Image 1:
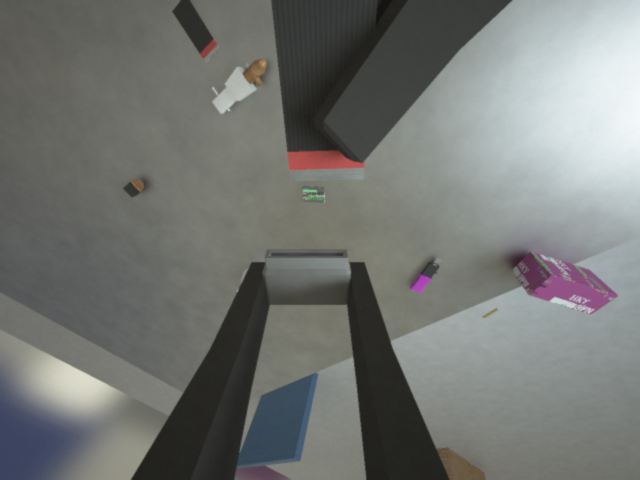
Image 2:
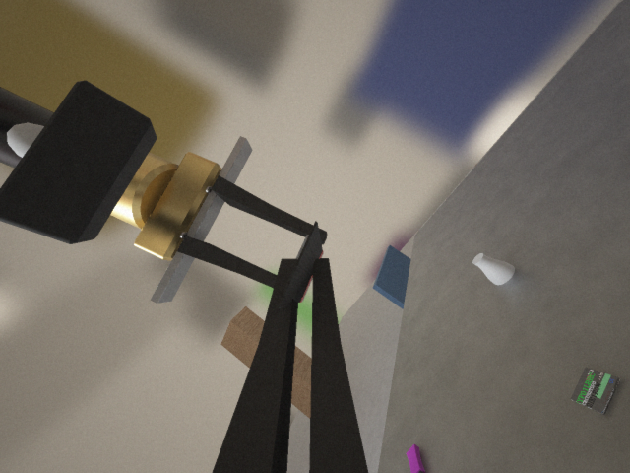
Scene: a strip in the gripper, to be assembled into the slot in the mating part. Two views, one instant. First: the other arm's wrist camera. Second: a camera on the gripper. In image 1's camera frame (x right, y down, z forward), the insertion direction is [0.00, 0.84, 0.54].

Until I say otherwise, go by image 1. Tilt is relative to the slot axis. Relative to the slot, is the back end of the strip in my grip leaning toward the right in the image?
No
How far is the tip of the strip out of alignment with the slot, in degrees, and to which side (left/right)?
2 degrees, right
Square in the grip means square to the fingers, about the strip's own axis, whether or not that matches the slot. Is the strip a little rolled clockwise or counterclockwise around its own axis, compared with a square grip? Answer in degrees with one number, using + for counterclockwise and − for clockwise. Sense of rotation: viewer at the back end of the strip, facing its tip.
-24
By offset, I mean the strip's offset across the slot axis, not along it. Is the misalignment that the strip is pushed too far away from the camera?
Yes
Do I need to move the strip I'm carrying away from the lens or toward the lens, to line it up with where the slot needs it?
I need to move it toward the lens.
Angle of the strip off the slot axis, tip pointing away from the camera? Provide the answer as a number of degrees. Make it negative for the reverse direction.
3
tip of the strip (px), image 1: (326, 179)
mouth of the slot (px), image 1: (306, 253)
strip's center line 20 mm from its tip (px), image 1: (325, 116)
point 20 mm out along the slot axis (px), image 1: (304, 202)
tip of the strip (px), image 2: (312, 276)
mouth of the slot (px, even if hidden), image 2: (301, 258)
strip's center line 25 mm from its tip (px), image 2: (307, 272)
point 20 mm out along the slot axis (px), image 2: (298, 254)
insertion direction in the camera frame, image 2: [0.02, 0.18, 0.98]
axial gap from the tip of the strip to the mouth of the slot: 23.7 mm
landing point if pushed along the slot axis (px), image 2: (313, 277)
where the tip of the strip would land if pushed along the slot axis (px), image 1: (325, 237)
